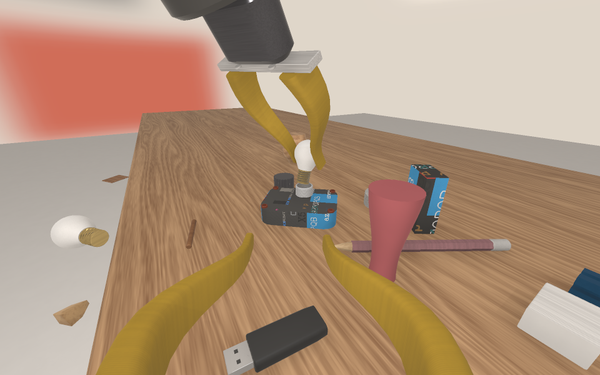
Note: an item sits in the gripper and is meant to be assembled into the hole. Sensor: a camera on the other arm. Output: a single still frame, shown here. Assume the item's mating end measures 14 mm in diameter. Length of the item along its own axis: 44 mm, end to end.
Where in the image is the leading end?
[302, 182]
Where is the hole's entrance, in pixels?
[304, 185]
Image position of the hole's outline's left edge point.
[296, 185]
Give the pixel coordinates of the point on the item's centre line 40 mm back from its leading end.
[309, 144]
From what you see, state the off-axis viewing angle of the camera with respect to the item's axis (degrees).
78°
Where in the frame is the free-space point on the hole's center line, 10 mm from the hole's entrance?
[304, 176]
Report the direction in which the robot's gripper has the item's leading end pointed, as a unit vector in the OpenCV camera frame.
[-0.18, 0.95, 0.25]
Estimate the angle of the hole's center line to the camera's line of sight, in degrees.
67°
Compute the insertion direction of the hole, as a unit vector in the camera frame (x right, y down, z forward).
[0.00, 0.91, 0.41]
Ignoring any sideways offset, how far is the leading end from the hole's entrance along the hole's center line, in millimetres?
4 mm
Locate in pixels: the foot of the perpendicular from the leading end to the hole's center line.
[304, 181]
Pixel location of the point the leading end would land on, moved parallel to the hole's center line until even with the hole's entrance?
[302, 186]
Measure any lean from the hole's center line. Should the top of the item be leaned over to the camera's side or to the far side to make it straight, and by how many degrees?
To the camera's side, 10 degrees.
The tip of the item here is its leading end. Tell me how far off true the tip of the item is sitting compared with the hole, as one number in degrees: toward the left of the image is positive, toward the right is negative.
10°
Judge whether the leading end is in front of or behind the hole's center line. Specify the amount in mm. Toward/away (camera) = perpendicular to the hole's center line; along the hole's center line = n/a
Can't tell exactly from this view: somewhere between 7 mm in front and 5 mm behind. A closer look or another angle would help.
